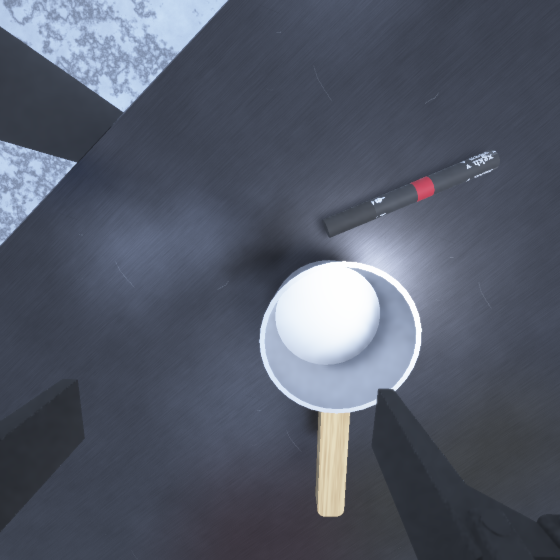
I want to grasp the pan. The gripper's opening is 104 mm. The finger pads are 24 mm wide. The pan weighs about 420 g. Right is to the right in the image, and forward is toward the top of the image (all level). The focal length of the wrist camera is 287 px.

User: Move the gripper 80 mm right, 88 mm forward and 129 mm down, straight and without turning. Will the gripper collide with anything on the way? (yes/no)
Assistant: no
